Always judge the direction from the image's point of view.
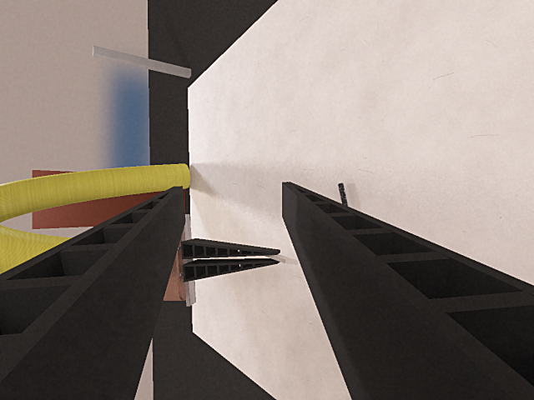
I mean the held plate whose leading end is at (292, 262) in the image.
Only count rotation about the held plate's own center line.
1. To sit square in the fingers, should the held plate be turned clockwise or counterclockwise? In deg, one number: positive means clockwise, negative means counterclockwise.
-12
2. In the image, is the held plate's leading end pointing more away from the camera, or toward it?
Toward
